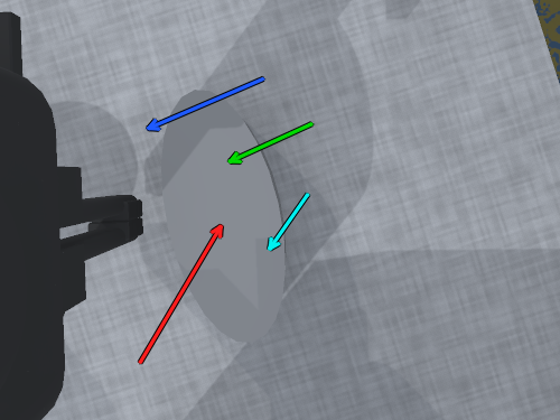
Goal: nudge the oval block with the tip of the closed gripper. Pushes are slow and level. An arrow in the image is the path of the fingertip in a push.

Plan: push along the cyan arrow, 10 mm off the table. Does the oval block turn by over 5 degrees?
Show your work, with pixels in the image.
The push goes from (307, 194) to (269, 248).
In the image, it goes mostly down.
The center of mass is at (228, 212).
The push's line passes right of the center of mass.
Pushing down, right of the center of mass, turns it clockwise.
Answer: Yes
